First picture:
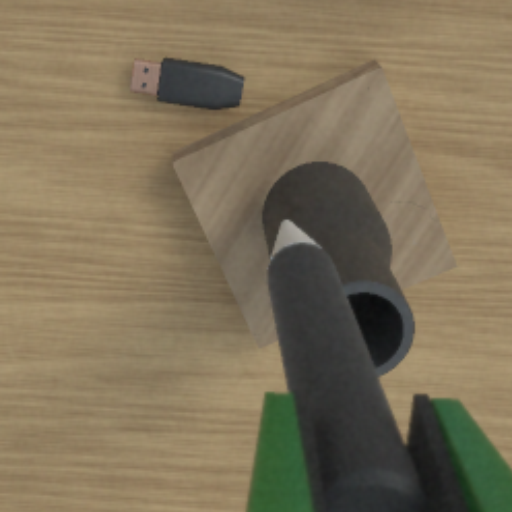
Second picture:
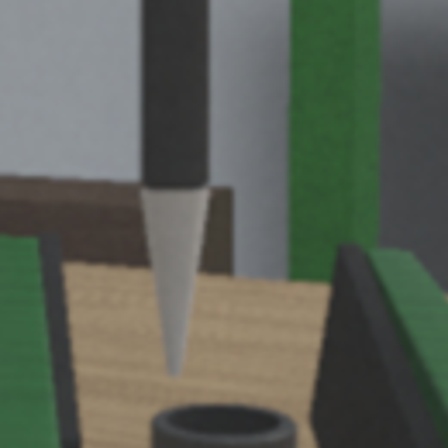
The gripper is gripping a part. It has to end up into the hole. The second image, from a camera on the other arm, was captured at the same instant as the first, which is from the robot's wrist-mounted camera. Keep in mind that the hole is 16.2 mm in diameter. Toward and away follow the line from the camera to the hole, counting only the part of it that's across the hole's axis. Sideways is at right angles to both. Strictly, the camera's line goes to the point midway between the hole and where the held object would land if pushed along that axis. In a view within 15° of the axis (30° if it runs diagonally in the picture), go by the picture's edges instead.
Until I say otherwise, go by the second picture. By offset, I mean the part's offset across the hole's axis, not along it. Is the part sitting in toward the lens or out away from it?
out

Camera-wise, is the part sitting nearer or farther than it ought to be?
farther

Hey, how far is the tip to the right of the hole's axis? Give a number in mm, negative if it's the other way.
-7.2

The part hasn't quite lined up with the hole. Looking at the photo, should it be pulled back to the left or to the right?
It should be pulled back to the right.

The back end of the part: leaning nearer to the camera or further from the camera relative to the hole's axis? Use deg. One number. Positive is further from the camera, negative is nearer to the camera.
+3

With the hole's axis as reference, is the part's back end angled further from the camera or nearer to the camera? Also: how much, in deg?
Further, 3 degrees

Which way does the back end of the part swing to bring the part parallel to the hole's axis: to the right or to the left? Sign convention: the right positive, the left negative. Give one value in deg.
0
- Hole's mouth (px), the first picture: (360, 332)
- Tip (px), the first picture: (286, 225)
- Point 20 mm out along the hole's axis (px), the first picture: (377, 378)
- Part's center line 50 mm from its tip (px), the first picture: (313, 318)
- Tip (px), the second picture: (174, 375)
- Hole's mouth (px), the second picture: (223, 420)
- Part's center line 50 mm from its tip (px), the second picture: (175, 55)
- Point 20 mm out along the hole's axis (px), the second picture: (223, 281)
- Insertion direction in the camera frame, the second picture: [0.02, 0.99, 0.13]
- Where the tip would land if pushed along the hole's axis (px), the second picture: (174, 376)
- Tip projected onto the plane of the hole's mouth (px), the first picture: (286, 225)

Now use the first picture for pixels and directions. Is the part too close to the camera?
Yes.

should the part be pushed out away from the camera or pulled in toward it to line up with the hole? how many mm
pushed out away from the camera, 24.8 mm
